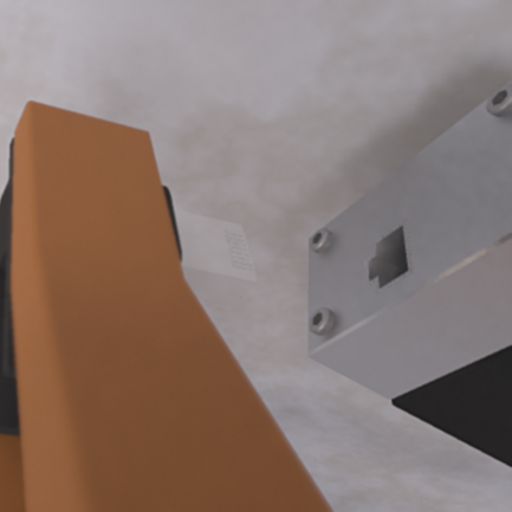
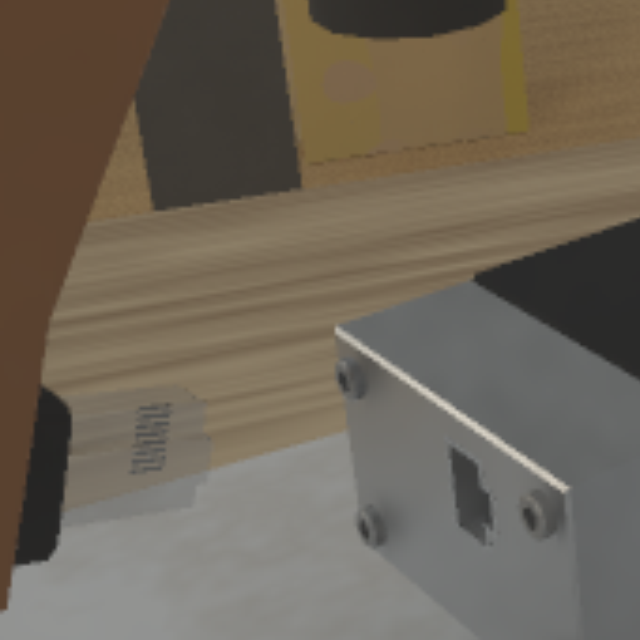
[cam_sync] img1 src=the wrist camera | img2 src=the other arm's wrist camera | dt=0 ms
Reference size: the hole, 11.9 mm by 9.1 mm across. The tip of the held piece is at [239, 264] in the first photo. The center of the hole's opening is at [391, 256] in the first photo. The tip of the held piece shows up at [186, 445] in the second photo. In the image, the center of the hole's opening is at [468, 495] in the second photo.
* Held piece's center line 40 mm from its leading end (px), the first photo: [7, 213]
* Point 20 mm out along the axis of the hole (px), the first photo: [302, 208]
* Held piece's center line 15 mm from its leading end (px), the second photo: [38, 464]
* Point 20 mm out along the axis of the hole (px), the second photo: [313, 563]
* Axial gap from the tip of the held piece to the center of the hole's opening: 31.5 mm
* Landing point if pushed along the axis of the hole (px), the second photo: [453, 346]
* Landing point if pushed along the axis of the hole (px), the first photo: [398, 349]
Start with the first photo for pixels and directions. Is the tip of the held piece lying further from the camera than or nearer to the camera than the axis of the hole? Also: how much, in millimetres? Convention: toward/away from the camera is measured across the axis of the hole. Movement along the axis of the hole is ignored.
Nearer, 16.0 mm
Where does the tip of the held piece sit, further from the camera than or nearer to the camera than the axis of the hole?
Nearer
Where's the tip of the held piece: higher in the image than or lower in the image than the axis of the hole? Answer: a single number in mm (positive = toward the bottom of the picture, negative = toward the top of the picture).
+13.8
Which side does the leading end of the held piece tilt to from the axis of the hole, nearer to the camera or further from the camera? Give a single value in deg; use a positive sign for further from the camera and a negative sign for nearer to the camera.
+11
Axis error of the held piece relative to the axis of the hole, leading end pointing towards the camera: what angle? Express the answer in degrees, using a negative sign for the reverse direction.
-11
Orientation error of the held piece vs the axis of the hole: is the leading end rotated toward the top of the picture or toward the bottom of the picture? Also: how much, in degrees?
Up, 13°
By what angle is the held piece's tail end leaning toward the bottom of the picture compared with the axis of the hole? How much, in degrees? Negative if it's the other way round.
+13
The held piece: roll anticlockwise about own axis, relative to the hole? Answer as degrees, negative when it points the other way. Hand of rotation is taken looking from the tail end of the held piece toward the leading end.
+3
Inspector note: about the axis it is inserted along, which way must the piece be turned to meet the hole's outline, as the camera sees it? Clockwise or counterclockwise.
clockwise
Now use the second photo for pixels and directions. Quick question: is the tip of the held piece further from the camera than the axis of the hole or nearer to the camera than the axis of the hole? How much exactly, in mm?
Nearer, 11.7 mm
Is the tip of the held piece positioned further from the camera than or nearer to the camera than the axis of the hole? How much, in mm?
Nearer, 11.7 mm
